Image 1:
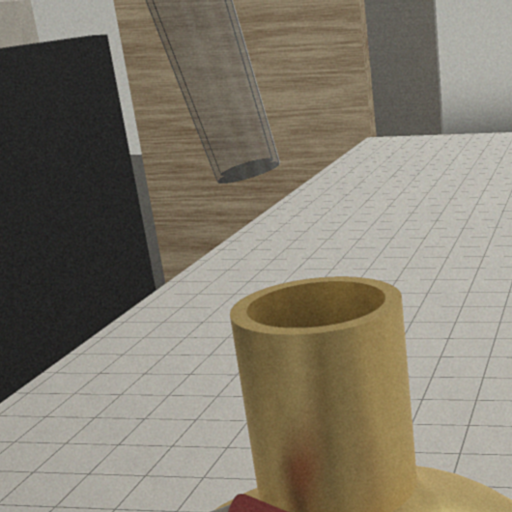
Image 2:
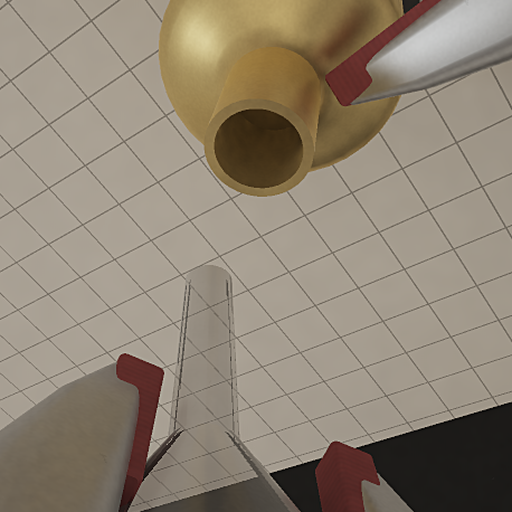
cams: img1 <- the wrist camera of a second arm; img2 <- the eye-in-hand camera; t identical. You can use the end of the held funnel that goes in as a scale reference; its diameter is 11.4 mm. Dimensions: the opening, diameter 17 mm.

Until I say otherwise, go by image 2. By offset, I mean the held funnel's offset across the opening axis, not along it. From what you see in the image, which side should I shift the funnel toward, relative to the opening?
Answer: The right
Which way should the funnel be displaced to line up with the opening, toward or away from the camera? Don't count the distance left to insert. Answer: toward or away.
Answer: toward
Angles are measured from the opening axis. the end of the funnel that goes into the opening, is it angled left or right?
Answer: left
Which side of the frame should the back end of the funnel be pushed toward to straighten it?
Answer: Left
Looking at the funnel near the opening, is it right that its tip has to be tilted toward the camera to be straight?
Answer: No
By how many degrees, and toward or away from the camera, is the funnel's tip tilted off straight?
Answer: 4 degrees, toward the camera.
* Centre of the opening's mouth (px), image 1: [316, 303]
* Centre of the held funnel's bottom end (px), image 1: [248, 172]
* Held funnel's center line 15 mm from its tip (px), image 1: [211, 63]
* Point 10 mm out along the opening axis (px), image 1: [306, 223]
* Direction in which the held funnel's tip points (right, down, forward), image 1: [0.24, 0.88, 0.40]
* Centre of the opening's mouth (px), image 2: [258, 149]
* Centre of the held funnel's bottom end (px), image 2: [208, 281]
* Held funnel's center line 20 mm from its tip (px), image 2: [206, 364]
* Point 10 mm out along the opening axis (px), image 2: [251, 177]
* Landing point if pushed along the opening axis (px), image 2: [219, 243]
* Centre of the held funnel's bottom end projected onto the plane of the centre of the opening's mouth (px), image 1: [260, 257]
